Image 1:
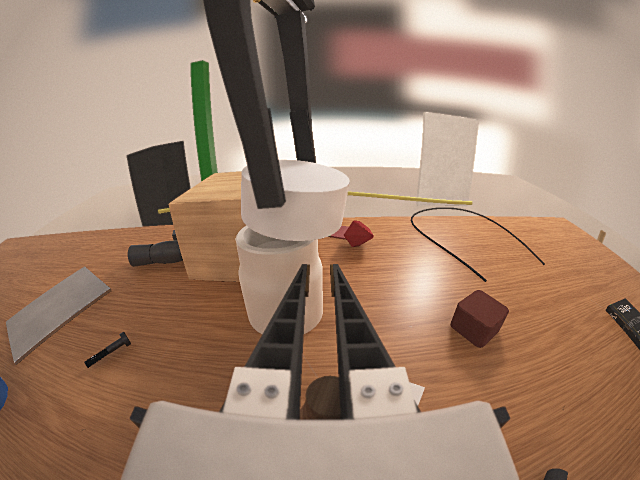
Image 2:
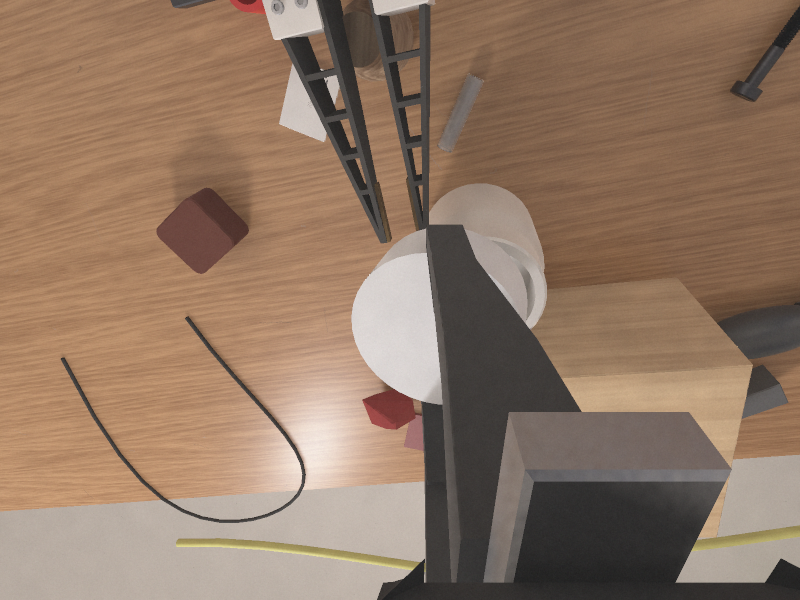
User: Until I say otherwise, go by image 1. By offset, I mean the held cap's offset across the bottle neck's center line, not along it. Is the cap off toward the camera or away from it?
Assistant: toward
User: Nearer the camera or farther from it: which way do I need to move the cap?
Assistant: Farther from it.
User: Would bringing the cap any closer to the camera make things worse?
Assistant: Yes
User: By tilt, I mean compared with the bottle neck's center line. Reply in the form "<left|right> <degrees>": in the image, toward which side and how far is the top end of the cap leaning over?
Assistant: right 7.7
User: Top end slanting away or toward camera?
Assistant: toward
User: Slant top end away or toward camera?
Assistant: away
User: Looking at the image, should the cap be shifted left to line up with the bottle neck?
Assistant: Yes
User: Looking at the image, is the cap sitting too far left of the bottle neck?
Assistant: No
